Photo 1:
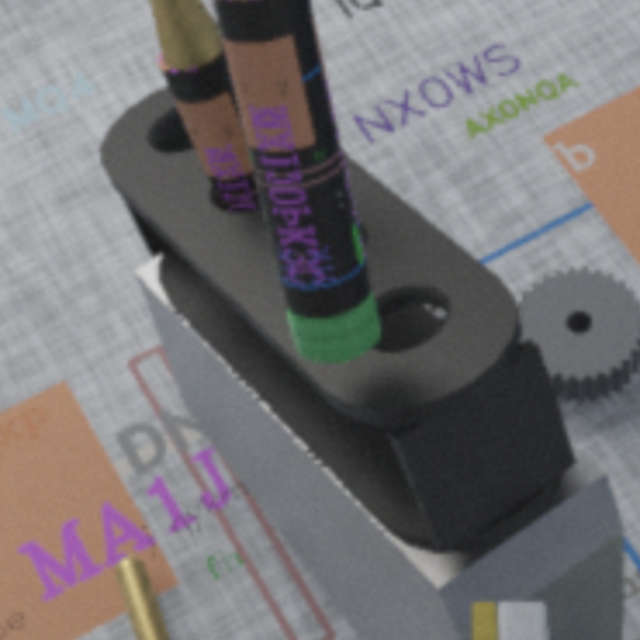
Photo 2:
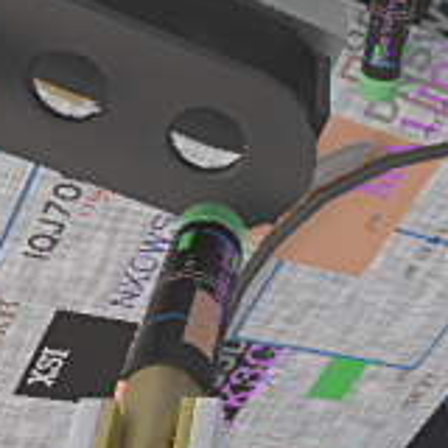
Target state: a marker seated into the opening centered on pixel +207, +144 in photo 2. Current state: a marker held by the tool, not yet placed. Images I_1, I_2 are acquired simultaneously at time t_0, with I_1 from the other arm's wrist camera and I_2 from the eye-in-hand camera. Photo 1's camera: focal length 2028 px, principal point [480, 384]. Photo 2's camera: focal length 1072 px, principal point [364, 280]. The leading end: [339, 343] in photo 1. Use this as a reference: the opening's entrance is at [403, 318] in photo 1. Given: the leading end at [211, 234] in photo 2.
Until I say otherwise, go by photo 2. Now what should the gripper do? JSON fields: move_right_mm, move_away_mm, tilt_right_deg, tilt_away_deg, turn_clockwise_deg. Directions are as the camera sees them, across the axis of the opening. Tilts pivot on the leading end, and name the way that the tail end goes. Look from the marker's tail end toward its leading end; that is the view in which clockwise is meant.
{"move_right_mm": -4.1, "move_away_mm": -14.8, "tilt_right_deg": 3, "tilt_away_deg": 11, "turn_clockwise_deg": 0}
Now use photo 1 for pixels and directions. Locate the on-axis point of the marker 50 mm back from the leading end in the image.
[275, 59]
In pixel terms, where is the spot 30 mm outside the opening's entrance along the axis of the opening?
[350, 179]
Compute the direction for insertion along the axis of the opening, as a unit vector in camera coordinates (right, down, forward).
[0.25, 0.70, 0.67]
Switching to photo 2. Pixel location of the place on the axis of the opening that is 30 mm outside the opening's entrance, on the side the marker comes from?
[189, 228]
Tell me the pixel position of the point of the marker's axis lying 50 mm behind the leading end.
[175, 358]
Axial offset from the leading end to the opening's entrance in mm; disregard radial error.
8.7 mm
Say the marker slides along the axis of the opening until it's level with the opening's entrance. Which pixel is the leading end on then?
[215, 210]
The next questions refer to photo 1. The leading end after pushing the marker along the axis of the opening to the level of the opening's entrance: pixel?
[355, 381]
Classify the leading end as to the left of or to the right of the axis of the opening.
left
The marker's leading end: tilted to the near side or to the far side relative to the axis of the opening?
near side
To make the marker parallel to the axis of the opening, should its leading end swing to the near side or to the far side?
far side
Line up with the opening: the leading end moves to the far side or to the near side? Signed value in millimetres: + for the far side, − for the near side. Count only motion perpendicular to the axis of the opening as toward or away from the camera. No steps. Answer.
10.5
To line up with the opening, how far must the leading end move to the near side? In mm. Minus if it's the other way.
-10.5
